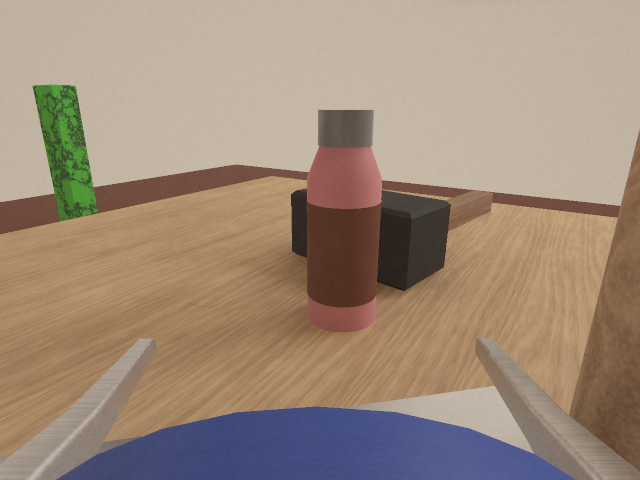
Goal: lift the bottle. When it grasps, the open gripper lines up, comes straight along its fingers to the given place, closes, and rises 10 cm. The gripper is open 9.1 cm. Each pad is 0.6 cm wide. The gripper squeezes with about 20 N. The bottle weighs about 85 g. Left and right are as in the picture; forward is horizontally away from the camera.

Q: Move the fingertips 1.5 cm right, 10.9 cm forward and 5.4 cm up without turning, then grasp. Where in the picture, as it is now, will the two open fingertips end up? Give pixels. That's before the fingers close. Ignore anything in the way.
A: (256, 128) and (438, 129)

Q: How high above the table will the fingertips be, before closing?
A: 10.5 cm

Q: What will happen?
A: It's held firmly, and lifts cleanly.
